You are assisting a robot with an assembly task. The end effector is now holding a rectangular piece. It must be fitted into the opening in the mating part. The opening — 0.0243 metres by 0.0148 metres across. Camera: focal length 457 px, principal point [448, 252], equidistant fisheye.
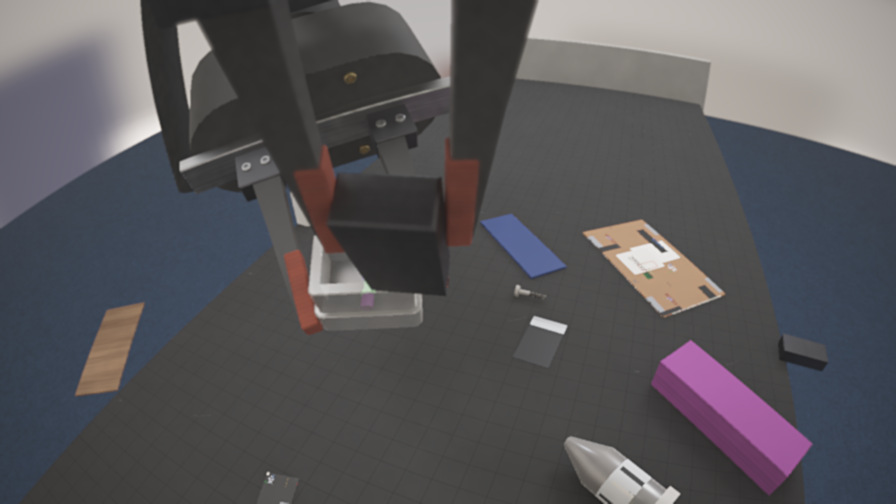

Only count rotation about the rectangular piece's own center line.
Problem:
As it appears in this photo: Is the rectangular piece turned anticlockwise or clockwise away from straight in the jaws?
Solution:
clockwise
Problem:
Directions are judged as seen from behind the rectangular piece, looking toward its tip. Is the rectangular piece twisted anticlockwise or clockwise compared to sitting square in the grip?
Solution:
clockwise
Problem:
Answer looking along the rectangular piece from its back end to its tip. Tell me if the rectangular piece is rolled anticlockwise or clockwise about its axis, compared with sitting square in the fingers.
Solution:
clockwise
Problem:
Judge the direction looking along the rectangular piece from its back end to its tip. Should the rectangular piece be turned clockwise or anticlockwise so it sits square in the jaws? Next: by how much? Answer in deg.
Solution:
9° anticlockwise
